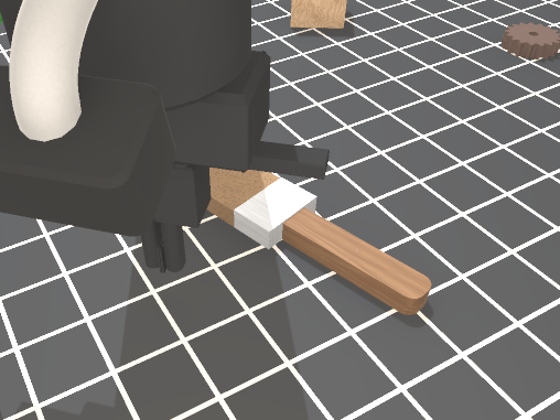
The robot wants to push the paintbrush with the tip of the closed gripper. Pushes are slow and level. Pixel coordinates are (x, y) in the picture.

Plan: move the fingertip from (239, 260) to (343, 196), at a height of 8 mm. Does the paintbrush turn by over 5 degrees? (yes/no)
yes
